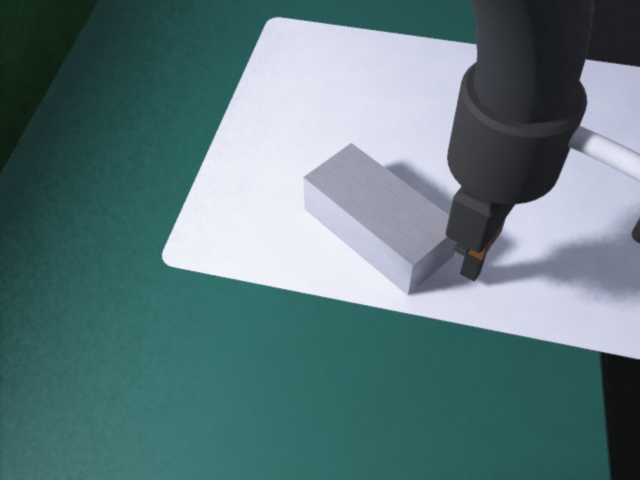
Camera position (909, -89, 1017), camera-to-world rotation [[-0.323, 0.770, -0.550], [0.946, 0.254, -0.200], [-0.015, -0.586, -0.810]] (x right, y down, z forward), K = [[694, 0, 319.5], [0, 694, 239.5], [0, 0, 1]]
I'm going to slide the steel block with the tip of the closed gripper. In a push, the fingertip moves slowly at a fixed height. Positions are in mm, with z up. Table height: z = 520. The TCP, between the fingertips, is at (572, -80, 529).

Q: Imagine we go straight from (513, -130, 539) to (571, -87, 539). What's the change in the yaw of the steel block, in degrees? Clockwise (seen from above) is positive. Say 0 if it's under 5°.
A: 10
